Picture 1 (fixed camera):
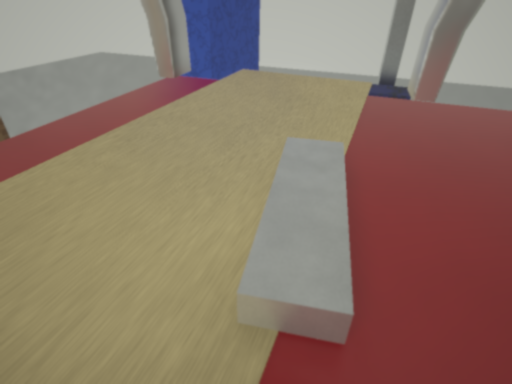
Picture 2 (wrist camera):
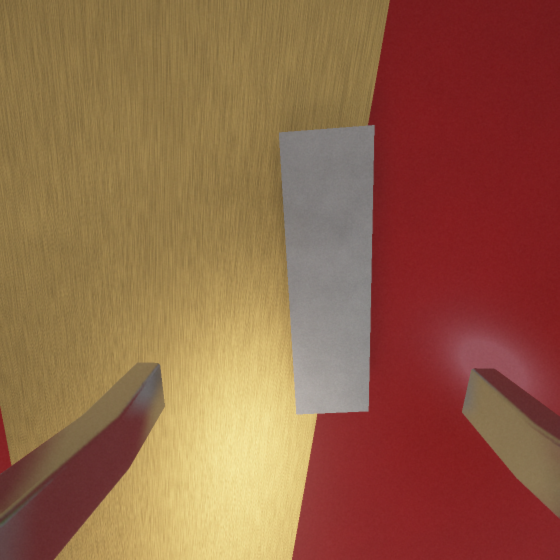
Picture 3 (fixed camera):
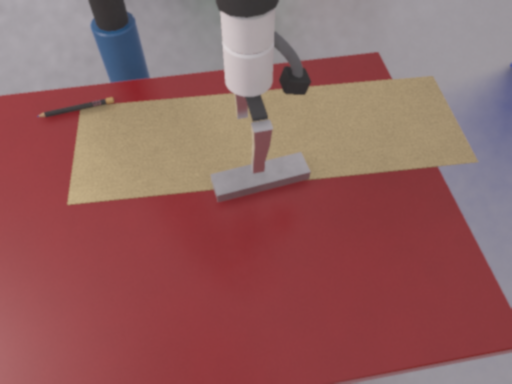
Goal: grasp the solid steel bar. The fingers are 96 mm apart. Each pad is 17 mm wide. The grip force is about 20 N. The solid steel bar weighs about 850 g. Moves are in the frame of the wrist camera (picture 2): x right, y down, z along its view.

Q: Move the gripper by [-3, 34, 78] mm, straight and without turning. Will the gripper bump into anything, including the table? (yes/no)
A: no

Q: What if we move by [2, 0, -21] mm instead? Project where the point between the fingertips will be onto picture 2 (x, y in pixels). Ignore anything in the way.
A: [332, 421]

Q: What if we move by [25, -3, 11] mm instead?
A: [379, 369]

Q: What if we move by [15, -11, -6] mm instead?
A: [366, 358]

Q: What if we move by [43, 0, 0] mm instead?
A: [449, 388]
